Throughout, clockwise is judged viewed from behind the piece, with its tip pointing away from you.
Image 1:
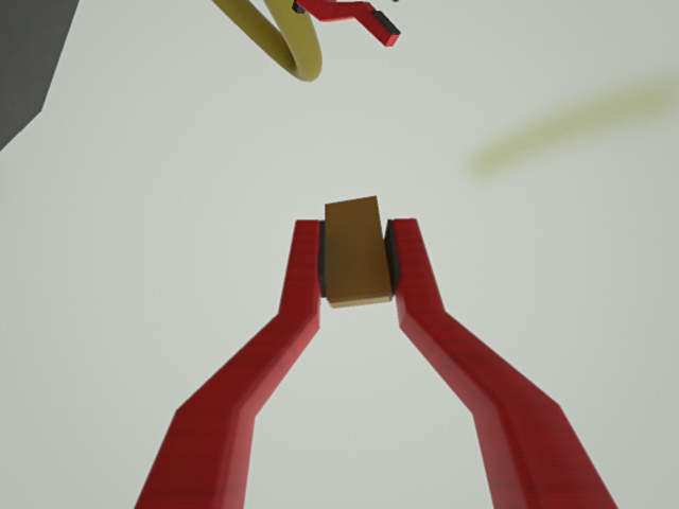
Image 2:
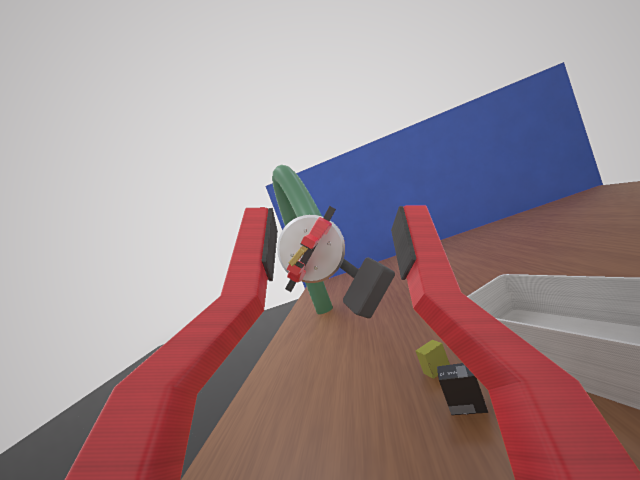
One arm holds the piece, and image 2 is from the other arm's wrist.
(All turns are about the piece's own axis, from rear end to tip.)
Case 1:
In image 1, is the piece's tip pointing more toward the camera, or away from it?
Away

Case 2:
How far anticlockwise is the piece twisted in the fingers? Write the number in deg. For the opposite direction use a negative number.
10.7

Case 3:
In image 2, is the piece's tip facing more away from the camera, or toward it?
Toward
